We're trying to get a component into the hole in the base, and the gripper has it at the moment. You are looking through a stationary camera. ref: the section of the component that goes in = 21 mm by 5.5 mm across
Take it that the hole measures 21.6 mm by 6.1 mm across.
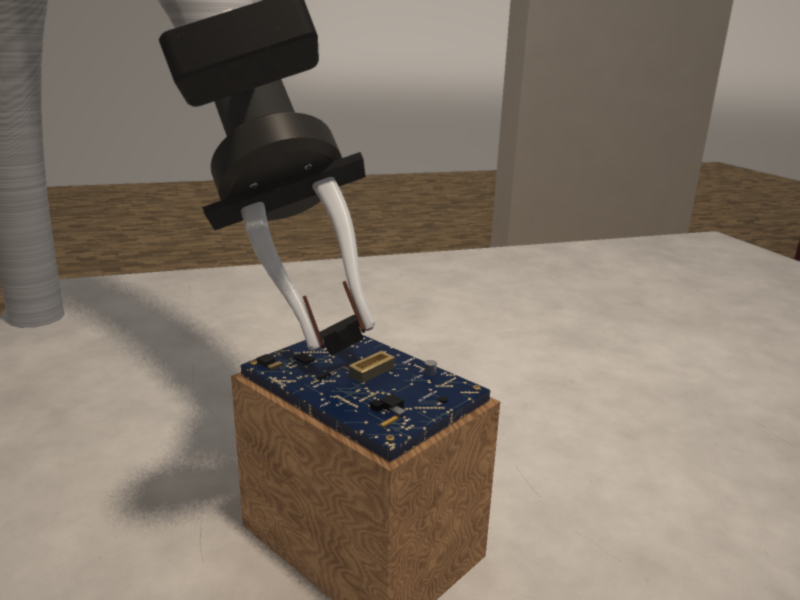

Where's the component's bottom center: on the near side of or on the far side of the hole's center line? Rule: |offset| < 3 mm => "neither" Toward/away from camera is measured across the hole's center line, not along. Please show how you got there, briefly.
Bottom at [345, 345], hole at [371, 360]
Gap along the axis ≈ 7.7 mm
Pushed straight in, it lands at [345, 357]
Its miss has a component of 3.5 px to the far side
Scale that way ≈ 0.79 px/mm
Offset = 3.5 / 0.79 = 4.4 mm
=> far side
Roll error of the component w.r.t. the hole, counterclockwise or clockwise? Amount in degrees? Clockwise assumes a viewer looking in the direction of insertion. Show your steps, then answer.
Across its bottom, its midline runs from [329, 353] to [361, 337]
Matched to the hole, that would run from [332, 356] to [358, 334]
So it's rolled about 21° clockwise
=> clockwise, 21 deg
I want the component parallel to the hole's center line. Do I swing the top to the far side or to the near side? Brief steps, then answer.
Bottom at [345, 345]
10 mm back along its center line: [340, 332]
If it were straight, that would be at [345, 329]
The difference has a component of 2.0 px to the near side
At about 0.74 px/mm, that's 2.0 / 0.74 = 2.7 mm
Its top leans asin(2.7 / 10) = 16° that way, so its bottom points to the far side
=> far side
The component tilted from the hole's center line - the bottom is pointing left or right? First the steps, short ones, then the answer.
Bottom at [345, 345]
10 mm back along its center line: [340, 332]
If it were straight, that would be at [345, 329]
The difference has a component of 4.5 px left
At about 1.78 px/mm, that's 4.5 / 1.78 = 2.5 mm
Its top leans asin(2.5 / 10) = 14° that way, so its bottom points right
=> right
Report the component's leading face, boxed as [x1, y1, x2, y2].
[327, 334, 363, 356]
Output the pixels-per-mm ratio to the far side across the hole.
0.8
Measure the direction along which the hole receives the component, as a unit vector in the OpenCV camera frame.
[-0.02, 0.93, 0.37]
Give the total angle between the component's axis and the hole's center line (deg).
21 deg
